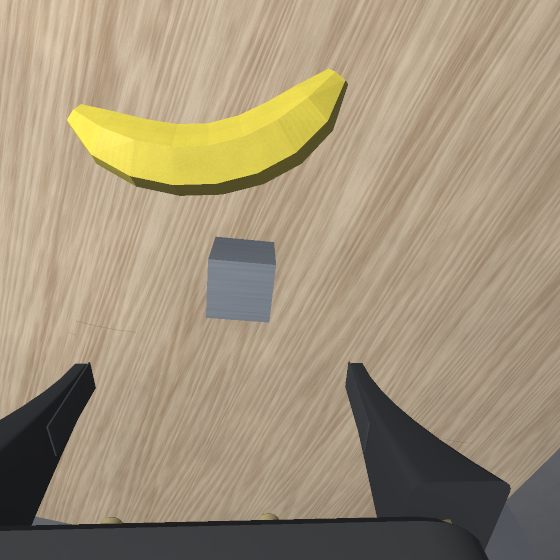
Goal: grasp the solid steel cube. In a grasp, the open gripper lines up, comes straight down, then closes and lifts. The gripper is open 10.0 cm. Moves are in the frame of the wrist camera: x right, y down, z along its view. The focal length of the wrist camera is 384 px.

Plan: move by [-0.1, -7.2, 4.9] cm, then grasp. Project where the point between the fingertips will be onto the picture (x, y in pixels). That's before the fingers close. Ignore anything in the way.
[234, 215]

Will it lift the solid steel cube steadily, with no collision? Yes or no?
No

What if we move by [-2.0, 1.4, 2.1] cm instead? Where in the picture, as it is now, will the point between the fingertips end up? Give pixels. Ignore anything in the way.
[183, 393]

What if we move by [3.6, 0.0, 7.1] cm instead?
[302, 344]

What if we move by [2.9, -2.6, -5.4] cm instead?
[303, 323]

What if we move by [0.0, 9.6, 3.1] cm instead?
[231, 559]
